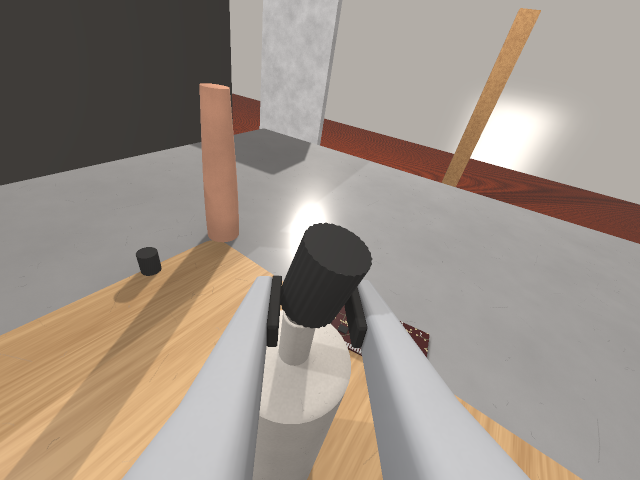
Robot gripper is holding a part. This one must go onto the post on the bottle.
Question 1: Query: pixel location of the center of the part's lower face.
[308, 300]
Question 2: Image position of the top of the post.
[300, 313]
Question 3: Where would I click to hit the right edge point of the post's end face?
[318, 316]
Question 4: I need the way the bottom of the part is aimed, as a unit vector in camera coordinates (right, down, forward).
[-0.35, 0.72, 0.60]
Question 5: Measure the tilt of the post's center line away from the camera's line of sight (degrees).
39 degrees
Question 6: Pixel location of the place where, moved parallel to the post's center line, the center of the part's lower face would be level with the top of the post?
[303, 327]
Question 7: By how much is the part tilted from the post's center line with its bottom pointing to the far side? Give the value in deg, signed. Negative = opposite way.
4
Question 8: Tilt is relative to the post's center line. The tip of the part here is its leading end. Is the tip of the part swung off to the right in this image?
No.
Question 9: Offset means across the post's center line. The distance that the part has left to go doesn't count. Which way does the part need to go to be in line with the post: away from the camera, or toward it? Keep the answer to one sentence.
It needs to go away from the camera.
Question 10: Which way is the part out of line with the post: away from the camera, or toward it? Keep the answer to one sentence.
It is out of line toward the camera.
